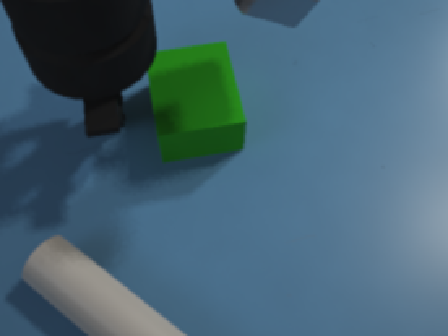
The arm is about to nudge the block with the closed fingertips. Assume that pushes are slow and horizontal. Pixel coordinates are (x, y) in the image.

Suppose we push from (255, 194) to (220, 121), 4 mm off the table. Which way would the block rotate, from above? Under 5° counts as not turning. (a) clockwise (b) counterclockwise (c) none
b
